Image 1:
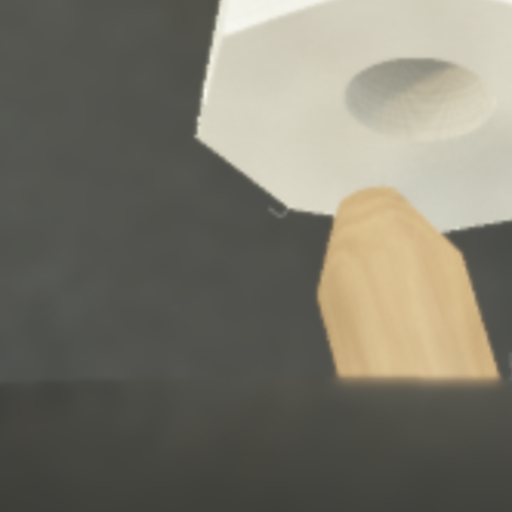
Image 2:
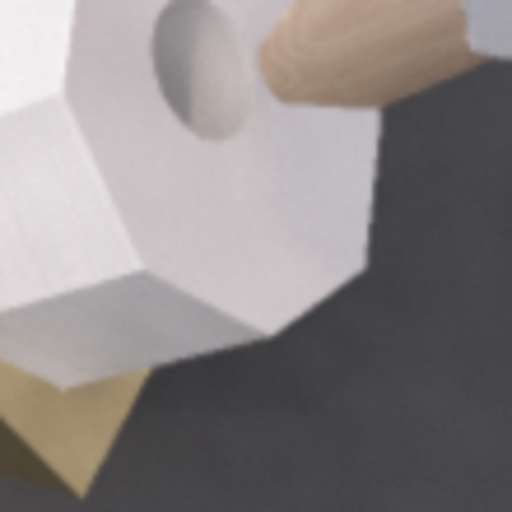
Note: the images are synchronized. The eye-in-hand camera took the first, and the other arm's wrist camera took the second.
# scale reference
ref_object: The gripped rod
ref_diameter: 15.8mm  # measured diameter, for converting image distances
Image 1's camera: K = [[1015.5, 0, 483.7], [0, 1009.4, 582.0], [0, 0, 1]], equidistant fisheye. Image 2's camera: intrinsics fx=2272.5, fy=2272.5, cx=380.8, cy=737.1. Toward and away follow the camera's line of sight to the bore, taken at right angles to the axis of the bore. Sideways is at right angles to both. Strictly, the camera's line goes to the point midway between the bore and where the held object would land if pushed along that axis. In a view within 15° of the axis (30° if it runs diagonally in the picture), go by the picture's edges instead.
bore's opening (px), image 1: x=419, y=101
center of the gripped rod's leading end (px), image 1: x=368, y=201
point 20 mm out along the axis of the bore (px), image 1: x=410, y=256
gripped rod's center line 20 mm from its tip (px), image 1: x=416, y=369
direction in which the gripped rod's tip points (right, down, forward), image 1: [-0.28, -0.96, 0.05]
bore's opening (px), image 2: x=204, y=68
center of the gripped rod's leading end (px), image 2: x=273, y=73
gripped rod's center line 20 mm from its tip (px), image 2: x=430, y=3
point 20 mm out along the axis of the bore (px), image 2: x=332, y=21
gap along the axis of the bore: 12.9 mm
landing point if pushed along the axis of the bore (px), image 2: x=192, y=102
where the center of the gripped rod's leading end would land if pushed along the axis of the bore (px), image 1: x=376, y=106

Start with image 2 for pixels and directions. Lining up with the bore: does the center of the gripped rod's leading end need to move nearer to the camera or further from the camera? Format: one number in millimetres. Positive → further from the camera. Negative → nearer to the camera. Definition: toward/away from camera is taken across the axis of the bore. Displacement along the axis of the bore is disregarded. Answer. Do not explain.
3.9

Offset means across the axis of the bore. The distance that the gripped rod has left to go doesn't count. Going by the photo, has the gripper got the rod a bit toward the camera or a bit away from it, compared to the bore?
A bit toward the camera, 3.9 mm.

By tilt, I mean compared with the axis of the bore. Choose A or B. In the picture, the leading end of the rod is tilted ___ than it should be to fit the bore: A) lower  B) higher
A

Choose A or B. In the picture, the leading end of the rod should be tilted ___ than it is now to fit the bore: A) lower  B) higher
B

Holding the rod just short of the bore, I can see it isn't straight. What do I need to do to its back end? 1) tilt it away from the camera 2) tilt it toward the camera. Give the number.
2
